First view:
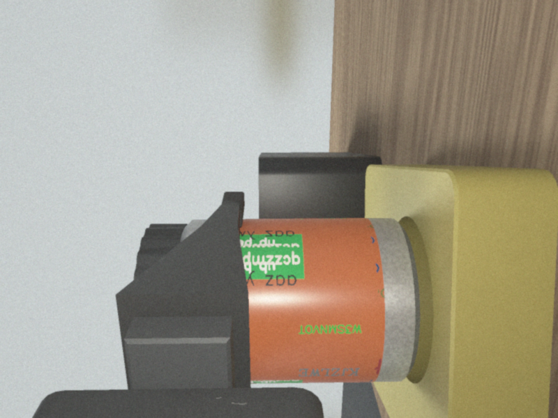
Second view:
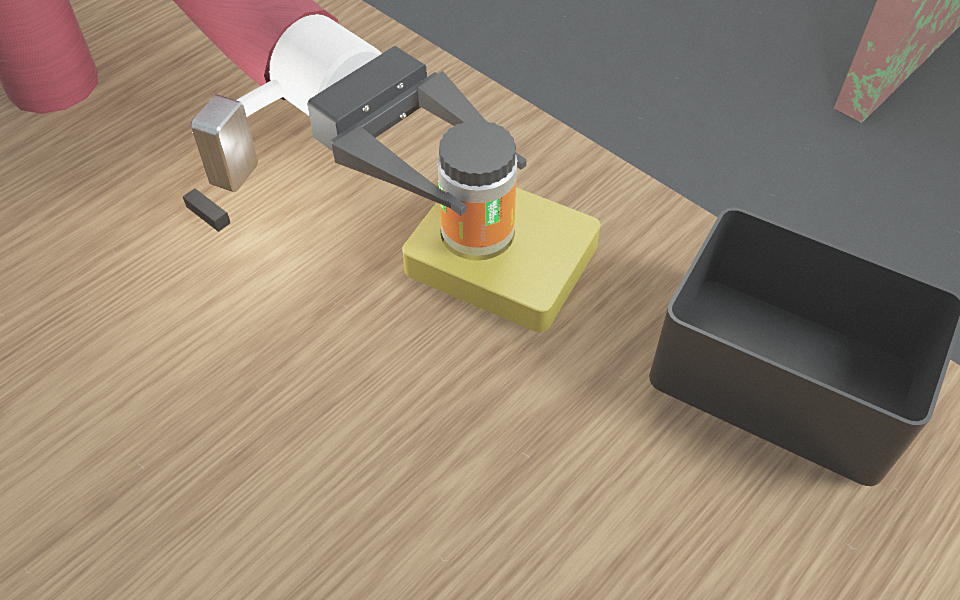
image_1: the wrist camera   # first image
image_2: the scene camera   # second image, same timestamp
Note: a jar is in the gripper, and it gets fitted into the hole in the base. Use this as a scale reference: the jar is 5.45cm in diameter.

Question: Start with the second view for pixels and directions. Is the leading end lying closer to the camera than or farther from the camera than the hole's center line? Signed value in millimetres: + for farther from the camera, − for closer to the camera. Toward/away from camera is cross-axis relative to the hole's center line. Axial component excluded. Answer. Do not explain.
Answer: 0
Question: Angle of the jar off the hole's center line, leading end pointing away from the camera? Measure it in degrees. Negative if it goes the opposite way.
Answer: 0
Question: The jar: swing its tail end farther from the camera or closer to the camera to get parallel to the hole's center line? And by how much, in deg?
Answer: 0 degrees
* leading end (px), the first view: x=398, y=297
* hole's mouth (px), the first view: x=407, y=297
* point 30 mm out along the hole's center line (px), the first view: x=319, y=298
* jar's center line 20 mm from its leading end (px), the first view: x=339, y=298
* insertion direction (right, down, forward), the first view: [1.00, -0.01, 0.02]
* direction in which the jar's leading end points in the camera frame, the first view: [1.00, -0.01, 0.02]
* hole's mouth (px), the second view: x=477, y=231
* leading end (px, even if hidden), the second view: x=477, y=228
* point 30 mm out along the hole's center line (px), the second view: x=477, y=204
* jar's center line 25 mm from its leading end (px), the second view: x=477, y=206
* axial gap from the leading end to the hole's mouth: 3 mm
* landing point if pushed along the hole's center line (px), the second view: x=477, y=231
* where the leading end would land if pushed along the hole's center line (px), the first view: x=407, y=297
